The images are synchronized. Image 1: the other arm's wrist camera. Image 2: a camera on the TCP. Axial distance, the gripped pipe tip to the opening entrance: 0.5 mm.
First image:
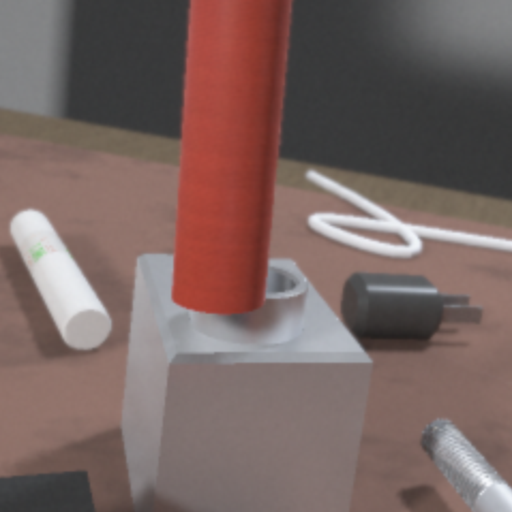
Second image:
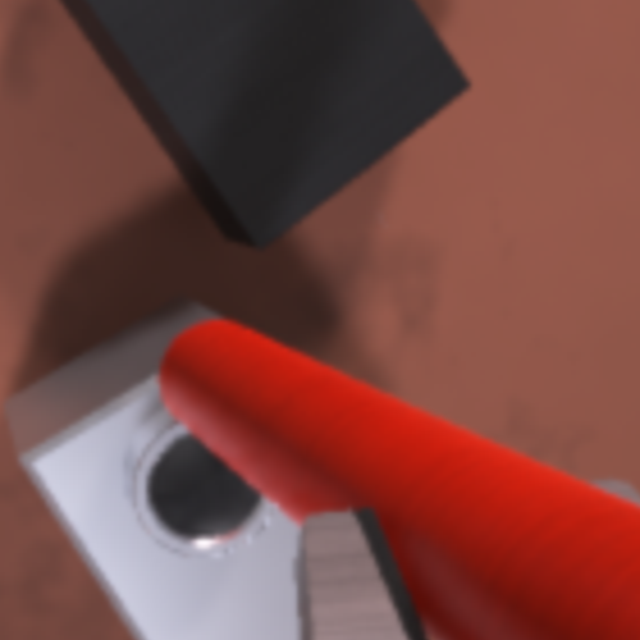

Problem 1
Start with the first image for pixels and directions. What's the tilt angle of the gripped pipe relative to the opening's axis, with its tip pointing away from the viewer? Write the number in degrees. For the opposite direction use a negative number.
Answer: -1

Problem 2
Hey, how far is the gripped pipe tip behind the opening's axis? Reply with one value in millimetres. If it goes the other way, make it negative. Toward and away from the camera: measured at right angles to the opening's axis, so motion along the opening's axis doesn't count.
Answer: -16.2

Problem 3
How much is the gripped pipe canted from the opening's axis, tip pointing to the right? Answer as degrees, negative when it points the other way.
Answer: 2

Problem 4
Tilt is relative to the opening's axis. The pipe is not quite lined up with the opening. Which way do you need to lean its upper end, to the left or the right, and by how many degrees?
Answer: To the right, 2°

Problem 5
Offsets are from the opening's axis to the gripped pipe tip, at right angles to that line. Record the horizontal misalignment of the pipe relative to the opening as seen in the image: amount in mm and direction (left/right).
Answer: 5.8 mm left

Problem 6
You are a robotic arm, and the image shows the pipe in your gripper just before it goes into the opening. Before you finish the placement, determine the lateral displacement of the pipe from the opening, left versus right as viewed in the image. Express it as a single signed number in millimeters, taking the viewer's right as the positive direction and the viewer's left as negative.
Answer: -5.8 mm
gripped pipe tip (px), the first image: (218, 298)
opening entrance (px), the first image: (252, 277)
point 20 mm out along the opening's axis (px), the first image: (264, 182)
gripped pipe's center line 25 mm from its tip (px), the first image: (229, 165)
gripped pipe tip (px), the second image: (214, 375)
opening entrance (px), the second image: (208, 486)
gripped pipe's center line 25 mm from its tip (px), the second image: (261, 407)
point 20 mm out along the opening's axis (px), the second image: (238, 522)
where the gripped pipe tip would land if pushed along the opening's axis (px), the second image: (213, 375)
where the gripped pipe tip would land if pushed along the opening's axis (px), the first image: (218, 301)

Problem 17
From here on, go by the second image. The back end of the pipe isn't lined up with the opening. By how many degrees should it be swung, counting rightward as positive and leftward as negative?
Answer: -2°
